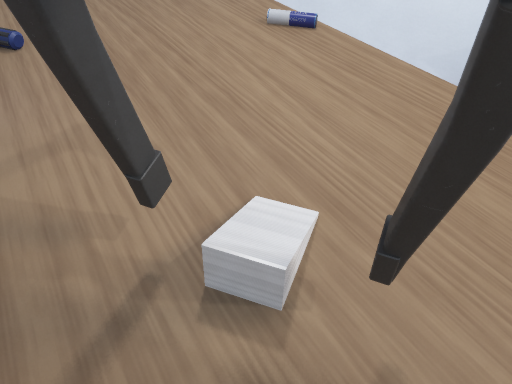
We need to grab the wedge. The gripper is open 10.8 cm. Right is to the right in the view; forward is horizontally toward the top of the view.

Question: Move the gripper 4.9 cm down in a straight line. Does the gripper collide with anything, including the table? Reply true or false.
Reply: true
